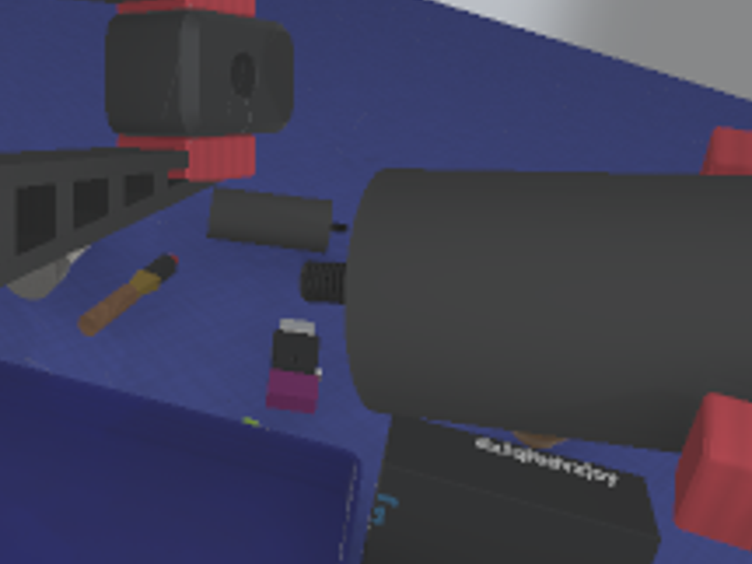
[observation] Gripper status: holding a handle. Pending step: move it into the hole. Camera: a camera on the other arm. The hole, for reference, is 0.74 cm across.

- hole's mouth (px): [244, 75]
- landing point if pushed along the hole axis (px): [217, 270]
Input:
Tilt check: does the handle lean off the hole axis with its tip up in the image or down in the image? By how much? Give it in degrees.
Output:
down, 2°
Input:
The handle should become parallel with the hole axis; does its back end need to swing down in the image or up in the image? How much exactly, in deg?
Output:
down, 2°
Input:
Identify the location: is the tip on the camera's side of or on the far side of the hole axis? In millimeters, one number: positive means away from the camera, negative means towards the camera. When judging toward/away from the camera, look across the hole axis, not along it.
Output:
-4.9
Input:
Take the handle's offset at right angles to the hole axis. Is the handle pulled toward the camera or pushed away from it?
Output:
pulled
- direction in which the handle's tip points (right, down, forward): [-0.91, 0.02, 0.42]
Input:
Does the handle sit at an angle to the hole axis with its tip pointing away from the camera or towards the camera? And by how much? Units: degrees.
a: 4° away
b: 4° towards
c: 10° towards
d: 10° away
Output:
b
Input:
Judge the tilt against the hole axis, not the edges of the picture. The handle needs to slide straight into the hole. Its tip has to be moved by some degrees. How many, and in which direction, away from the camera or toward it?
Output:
4 degrees, away from the camera.
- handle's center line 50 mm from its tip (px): [700, 310]
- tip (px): [306, 280]
